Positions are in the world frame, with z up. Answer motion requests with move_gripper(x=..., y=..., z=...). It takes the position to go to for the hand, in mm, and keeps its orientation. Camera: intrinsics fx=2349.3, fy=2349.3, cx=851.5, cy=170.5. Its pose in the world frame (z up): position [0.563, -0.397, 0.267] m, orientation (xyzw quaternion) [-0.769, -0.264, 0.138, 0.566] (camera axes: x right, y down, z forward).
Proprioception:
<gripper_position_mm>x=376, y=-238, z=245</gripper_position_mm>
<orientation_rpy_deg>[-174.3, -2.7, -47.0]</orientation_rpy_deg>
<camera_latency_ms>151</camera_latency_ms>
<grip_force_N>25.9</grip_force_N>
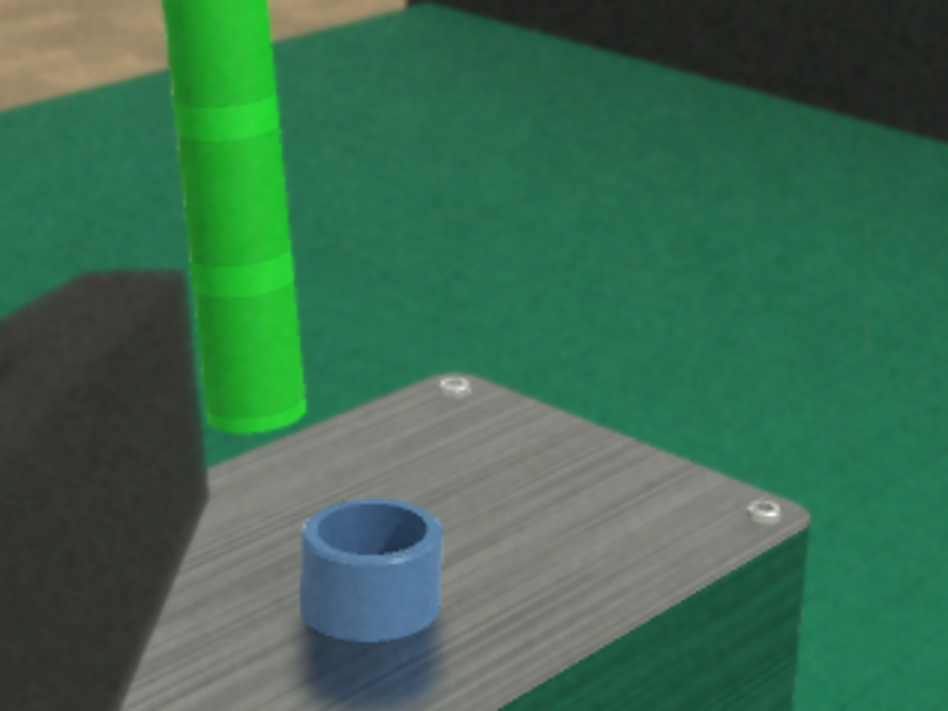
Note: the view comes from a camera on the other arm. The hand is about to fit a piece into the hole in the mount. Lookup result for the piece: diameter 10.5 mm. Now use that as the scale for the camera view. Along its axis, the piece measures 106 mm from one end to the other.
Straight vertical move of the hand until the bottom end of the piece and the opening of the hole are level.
move_gripper(x=376, y=-238, z=233)
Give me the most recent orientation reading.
[-174.3, -2.7, -47.0]
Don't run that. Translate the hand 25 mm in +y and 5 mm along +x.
move_gripper(x=381, y=-213, z=245)
